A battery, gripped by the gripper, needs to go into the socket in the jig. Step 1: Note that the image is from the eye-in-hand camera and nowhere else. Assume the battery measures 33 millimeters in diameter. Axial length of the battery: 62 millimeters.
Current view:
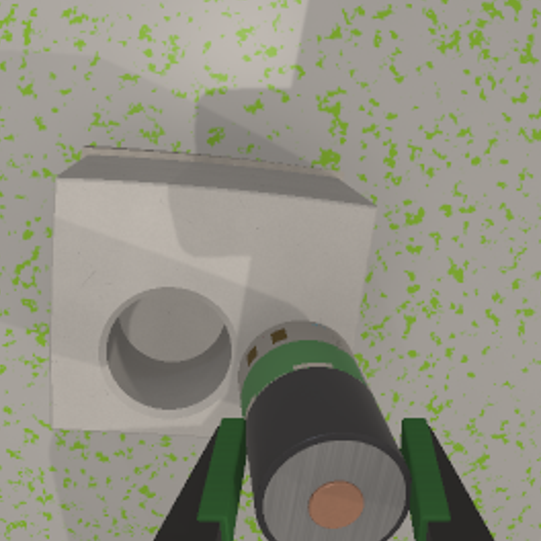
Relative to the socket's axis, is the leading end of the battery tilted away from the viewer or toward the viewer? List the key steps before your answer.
Leading end at (297, 375)
50 mm back along its center line: (326, 473)
If it were straight, that would be at (328, 467)
The difference has a component of 6.5 px away from the viewer
At about 3.93 px/mm, that's 6.5 / 3.93 = 1.7 mm
Its back end leans asin(1.7 / 50) = 2° that way, so its leading end points toward the viewer
Answer: Toward
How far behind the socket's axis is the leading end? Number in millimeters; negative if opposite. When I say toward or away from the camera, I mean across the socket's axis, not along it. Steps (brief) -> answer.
Leading end at (297, 375), socket at (168, 355)
Gap along the axis ≈ 6.6 mm
Pushed straight in, it lands at (294, 366)
Its miss has a component of 28.7 px away from the viewer
Scale that way ≈ 3.28 px/mm
Offset = 28.7 / 3.28 = 8.8 mm
Answer: 8.8
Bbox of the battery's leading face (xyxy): [237, 320, 355, 427]
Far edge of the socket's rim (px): (178, 411)
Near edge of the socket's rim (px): (158, 295)
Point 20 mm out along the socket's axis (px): (166, 384)
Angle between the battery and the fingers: 9 deg
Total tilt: 2 deg
